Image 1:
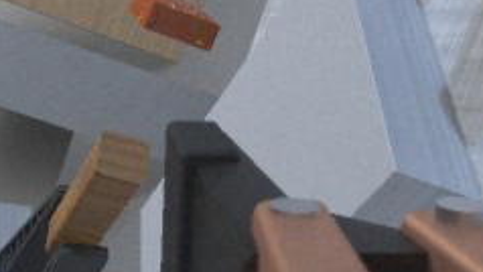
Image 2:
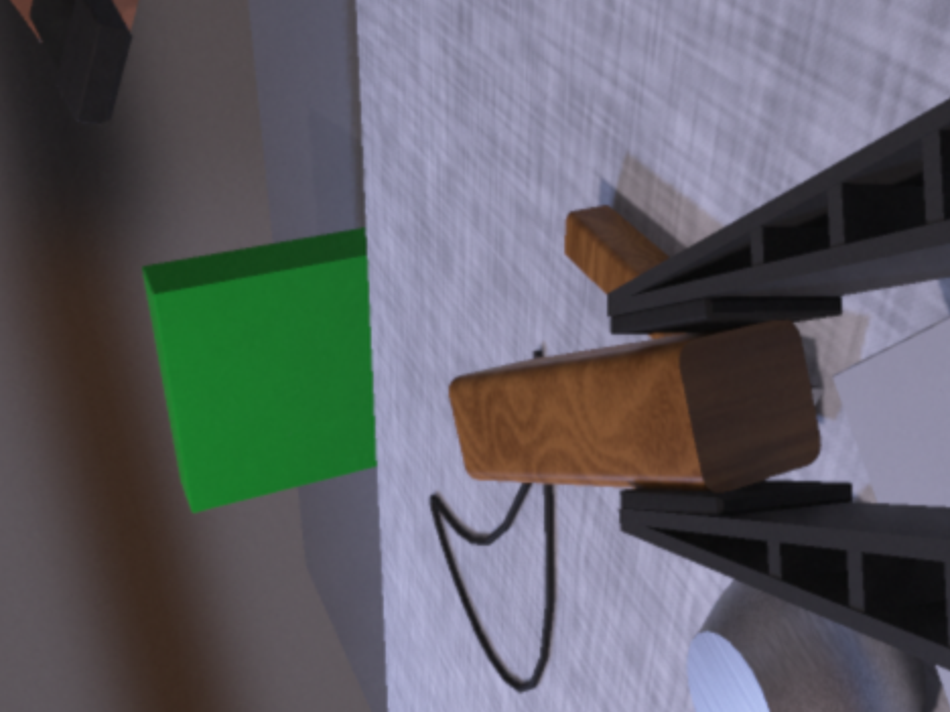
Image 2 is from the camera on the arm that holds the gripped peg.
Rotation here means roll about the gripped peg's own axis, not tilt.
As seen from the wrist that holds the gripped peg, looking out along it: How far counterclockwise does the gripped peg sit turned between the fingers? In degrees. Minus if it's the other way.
+10
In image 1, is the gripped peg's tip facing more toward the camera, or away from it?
Toward
